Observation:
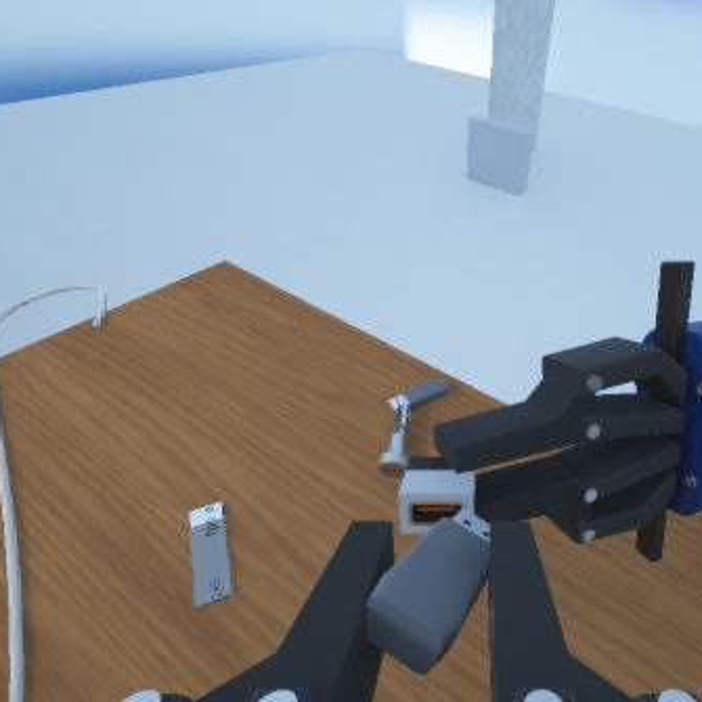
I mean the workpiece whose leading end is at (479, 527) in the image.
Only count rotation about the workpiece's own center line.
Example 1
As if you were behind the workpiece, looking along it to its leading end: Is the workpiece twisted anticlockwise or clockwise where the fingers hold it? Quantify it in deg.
clockwise, 27°
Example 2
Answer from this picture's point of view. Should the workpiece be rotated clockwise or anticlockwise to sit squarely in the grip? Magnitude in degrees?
anticlockwise, 27°
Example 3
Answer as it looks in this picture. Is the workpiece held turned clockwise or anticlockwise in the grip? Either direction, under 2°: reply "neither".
clockwise
